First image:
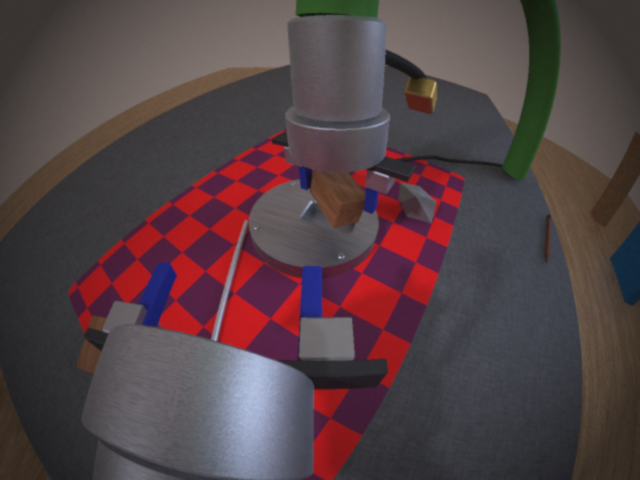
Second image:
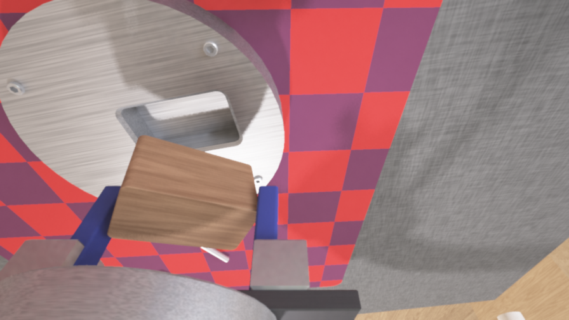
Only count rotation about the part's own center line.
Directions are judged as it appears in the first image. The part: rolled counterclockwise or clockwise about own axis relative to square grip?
Clockwise
